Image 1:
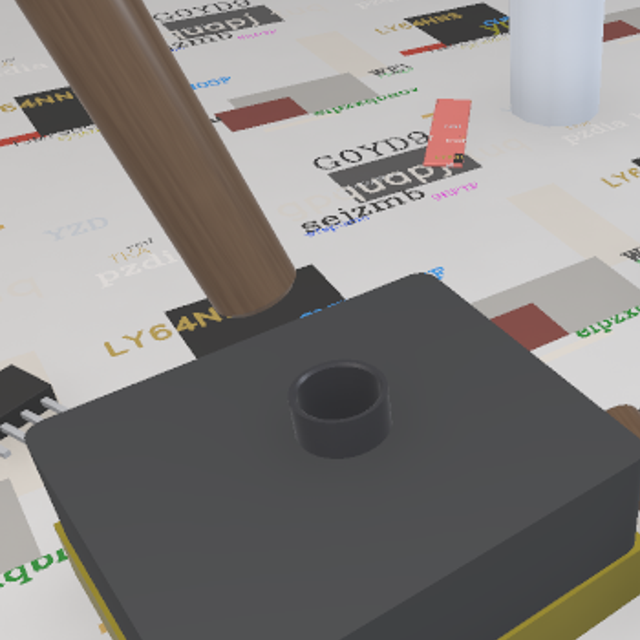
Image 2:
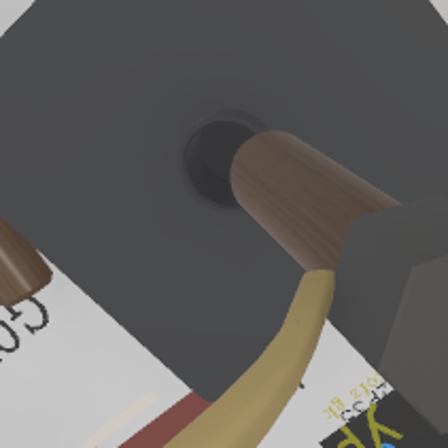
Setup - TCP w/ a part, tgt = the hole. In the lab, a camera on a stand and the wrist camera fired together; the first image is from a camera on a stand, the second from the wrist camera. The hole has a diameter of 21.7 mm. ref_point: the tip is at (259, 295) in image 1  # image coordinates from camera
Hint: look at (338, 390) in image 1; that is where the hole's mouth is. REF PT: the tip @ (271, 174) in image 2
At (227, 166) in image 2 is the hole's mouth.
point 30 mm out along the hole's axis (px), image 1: (323, 296)
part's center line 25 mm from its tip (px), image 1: (205, 206)
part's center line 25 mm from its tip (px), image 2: (304, 200)
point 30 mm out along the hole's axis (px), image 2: (214, 191)
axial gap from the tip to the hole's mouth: 32.6 mm
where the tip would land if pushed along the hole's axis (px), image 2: (279, 149)
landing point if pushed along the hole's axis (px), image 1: (281, 399)

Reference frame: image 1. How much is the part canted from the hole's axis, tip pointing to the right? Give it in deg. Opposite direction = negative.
18

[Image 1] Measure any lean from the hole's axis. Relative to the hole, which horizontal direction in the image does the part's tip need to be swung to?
Left

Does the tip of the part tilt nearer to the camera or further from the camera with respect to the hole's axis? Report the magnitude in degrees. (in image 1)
8° nearer

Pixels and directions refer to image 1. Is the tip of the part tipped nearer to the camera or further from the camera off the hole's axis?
nearer

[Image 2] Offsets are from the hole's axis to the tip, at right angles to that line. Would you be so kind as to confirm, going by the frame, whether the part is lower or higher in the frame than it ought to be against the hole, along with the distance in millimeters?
Higher, 4.1 mm
